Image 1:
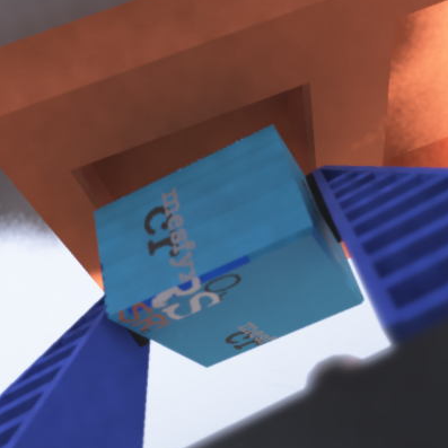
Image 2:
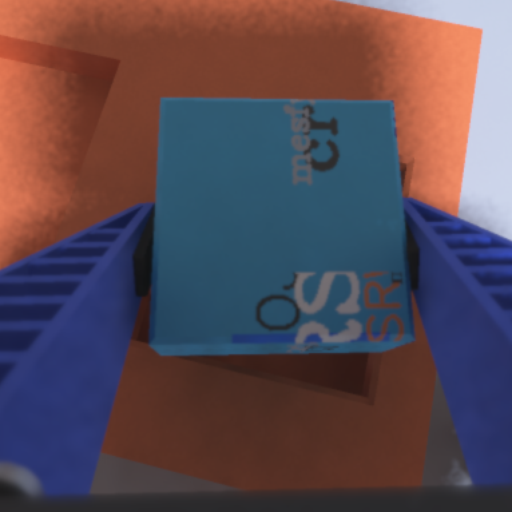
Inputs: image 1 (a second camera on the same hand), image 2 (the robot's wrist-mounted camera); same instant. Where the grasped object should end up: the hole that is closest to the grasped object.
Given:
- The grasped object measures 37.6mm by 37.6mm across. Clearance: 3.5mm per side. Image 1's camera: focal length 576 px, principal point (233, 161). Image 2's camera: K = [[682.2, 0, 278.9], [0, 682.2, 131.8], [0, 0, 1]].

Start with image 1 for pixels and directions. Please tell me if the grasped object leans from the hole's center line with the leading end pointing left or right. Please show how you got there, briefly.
Leading end at (221, 209)
20 mm back along its center line: (245, 295)
If it were straight, that would be at (254, 292)
The difference has a component of 8.6 px left
At about 5.32 px/mm, that's 8.6 / 5.32 = 1.6 mm
Its rear end leans asin(1.6 / 20) = 5° that way, so its leading end points right
Answer: right
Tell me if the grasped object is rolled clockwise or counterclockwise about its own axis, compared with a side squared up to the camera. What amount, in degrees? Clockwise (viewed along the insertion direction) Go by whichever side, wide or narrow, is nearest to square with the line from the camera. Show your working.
Across its leading end, its midline runs from (147, 243) to (298, 173)
Square to the camera, that would run from (138, 233) to (302, 185)
So it's rolled about 16° counterclockwise
Answer: counterclockwise, 16°
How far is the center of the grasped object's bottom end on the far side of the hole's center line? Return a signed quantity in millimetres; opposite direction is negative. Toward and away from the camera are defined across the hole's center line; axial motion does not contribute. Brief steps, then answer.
Image 1: leading end at (221, 209), hole at (215, 194)
Image 2: leading end at (271, 245), hole at (272, 244)
Let g be the gap along the axis, d the offset away from image 1's camera, and s the offset to the right in image 1
s ≈ 0.0 mm
In image 1 it looks 3.4 mm out along the axis: 0.82 g + 0.57 d = 3.4
In image 2 it looks 0.0 mm out along the axis: 0.23 g + 0.94 d + 0.23 s = 0.0
Solving: g = 5.0 mm, d = -1.2 mm
Answer: -1.2
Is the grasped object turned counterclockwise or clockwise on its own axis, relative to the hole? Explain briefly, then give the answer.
Across its leading end, its midline runs from (147, 243) to (298, 173)
Matched to the hole, that would run from (139, 234) to (302, 184)
So it's rolled about 14° counterclockwise
Answer: counterclockwise
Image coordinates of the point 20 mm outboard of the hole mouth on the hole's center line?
(246, 272)
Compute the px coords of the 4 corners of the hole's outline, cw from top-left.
(78, 172), (304, 88), (315, 211), (146, 276)
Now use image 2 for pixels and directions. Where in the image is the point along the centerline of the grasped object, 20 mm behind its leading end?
(279, 216)
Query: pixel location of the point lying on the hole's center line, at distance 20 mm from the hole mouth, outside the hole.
(271, 215)
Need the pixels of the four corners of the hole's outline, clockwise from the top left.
(191, 115), (408, 161), (368, 397), (122, 336)
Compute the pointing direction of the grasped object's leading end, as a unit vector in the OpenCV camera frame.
[-0.08, 0.37, 0.93]
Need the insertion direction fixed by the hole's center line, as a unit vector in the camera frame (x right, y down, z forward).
[0.00, 0.39, 0.92]
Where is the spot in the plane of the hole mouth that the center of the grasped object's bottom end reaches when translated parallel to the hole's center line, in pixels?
(271, 251)
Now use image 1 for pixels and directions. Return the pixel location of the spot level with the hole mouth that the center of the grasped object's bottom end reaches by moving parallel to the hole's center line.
(214, 191)
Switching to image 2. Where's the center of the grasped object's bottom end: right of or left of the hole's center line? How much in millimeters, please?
left, 0.2 mm
